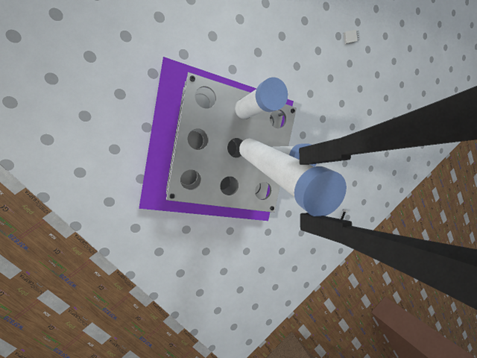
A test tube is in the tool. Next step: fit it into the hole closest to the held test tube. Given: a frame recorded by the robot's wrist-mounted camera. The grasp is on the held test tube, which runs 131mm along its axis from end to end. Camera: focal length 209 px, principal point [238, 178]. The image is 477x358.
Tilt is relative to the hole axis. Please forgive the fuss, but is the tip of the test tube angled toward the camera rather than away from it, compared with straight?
No
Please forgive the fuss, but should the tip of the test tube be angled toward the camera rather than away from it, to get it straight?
Yes
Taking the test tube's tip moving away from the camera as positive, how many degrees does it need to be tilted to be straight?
-3°
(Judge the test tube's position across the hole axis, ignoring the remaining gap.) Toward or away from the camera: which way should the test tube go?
Toward the camera
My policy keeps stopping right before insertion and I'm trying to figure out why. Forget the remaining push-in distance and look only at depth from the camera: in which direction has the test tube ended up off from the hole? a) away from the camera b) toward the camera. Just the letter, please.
a
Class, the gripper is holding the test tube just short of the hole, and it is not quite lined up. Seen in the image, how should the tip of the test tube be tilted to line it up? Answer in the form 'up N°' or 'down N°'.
down 11°
